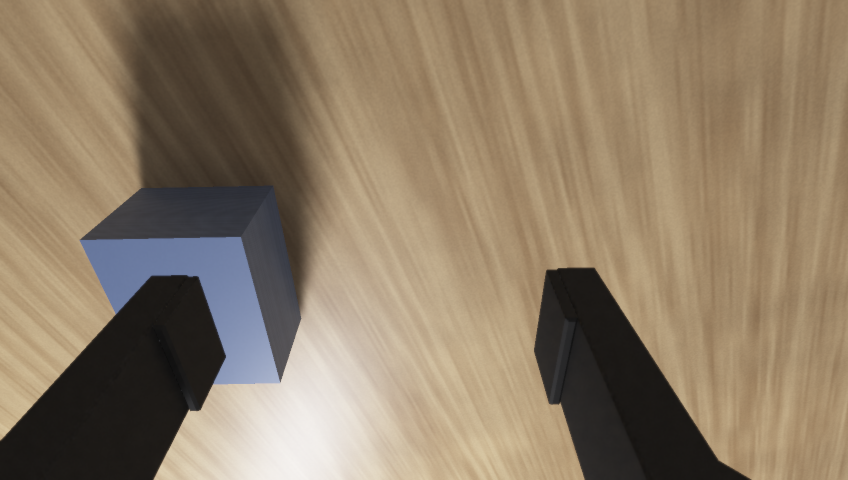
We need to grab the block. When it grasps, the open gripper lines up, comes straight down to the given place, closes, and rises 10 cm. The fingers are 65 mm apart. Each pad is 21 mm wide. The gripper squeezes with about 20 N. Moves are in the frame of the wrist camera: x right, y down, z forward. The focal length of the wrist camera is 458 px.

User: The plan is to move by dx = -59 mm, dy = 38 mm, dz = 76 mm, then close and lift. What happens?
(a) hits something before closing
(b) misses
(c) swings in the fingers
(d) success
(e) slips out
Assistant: b
